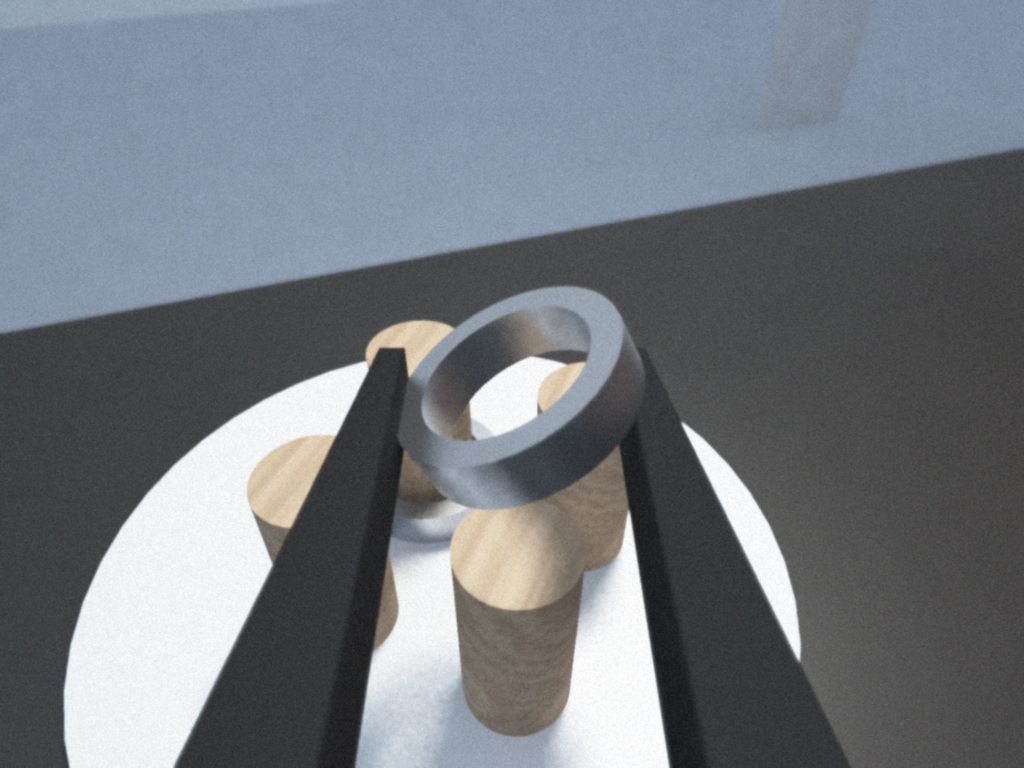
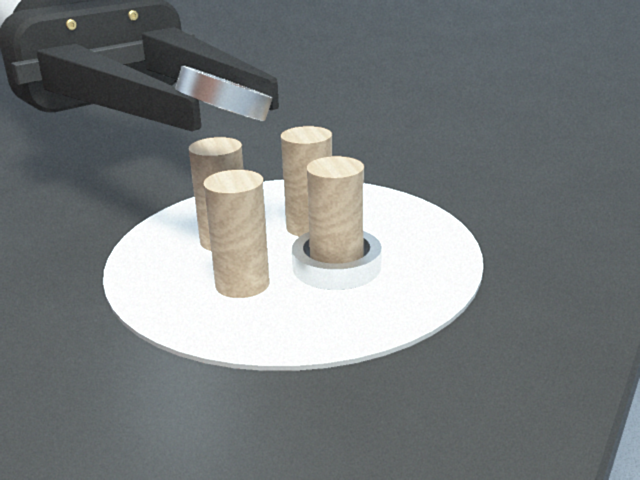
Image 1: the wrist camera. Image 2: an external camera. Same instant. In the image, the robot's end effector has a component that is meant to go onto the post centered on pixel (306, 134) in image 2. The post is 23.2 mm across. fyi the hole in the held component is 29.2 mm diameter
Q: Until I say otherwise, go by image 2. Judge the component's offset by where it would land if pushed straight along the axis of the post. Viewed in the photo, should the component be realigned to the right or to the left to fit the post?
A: Right

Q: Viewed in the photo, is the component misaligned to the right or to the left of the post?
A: Left

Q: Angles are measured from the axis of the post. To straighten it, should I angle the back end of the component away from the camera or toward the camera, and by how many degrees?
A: Toward the camera, 15 degrees

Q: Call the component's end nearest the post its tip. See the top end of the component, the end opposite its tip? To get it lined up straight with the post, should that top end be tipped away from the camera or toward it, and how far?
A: Toward the camera, 15 degrees.

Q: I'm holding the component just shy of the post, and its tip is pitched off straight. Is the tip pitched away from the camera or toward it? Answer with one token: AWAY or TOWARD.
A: TOWARD

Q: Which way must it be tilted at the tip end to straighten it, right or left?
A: right

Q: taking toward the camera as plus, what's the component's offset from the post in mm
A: +19.3 mm
